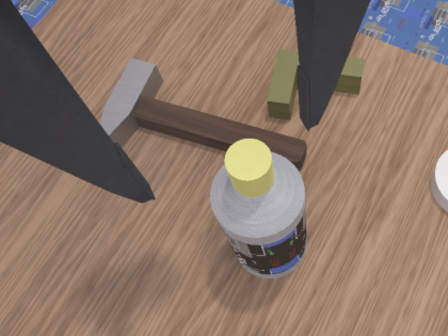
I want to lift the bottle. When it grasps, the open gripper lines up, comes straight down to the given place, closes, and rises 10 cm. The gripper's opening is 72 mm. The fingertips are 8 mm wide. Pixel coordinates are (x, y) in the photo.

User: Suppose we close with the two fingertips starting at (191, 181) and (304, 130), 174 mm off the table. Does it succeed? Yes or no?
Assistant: No
